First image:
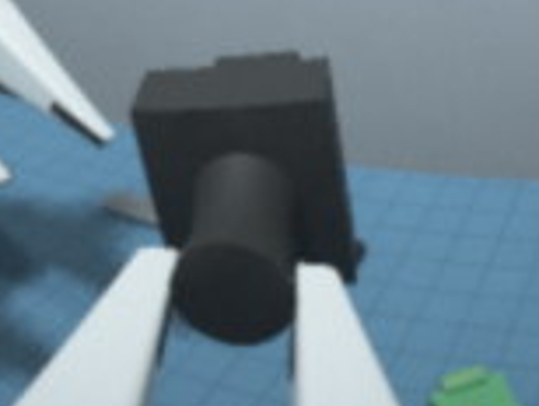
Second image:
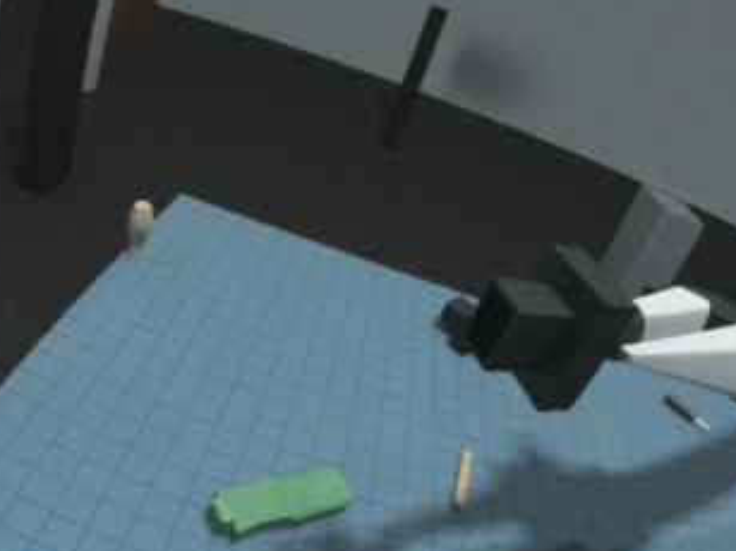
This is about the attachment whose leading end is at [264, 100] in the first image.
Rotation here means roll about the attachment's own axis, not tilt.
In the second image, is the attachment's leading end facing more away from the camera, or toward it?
toward
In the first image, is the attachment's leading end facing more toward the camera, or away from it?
away
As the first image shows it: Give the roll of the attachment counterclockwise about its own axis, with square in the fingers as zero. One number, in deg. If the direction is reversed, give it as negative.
14
